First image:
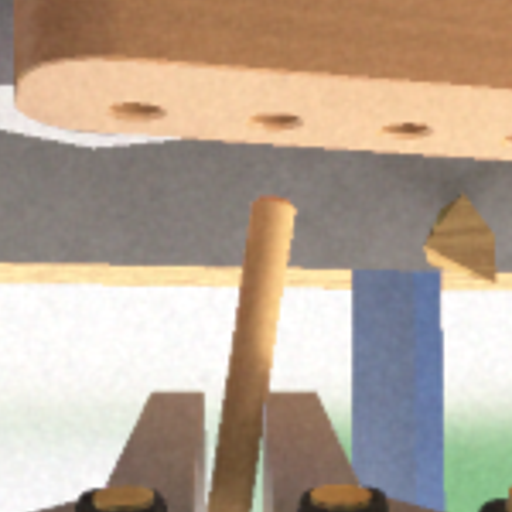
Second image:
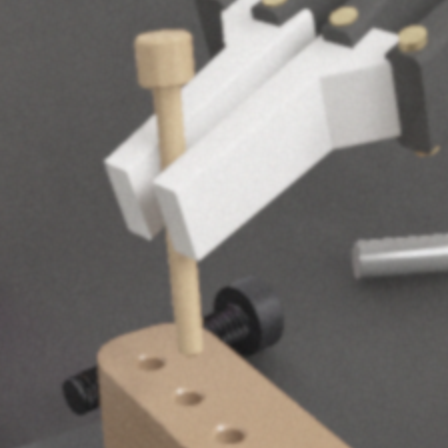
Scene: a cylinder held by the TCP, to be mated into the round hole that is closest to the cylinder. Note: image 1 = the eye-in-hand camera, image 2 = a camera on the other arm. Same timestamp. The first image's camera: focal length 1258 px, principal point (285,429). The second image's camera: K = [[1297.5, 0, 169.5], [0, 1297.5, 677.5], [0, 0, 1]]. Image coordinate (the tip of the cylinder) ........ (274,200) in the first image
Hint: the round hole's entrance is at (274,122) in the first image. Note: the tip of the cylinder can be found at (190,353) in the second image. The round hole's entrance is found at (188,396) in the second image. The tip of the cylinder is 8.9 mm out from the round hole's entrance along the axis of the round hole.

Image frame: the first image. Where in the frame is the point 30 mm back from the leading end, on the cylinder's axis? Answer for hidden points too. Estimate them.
(234,473)
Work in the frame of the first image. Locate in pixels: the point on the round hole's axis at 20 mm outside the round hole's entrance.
(275,303)
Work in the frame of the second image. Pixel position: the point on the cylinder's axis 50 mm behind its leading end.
(165,64)
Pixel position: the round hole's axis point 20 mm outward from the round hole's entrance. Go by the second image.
(185,300)
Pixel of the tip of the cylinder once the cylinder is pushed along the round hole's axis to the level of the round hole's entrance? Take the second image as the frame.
(191,394)
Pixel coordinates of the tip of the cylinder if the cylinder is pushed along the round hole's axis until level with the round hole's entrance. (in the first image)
(273,119)
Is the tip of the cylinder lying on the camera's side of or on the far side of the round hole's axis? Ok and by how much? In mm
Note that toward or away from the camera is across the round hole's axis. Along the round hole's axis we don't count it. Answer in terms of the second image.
Far side, 0.7 mm
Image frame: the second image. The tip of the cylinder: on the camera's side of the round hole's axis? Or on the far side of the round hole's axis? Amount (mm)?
Far side, 0.7 mm
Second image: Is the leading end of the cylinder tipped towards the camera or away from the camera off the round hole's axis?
Towards
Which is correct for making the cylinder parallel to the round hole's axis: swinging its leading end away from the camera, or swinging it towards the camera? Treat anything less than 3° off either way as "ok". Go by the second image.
Away
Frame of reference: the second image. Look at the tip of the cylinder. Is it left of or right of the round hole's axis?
Right
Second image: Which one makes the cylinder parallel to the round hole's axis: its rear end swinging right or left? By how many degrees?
Right, 3°
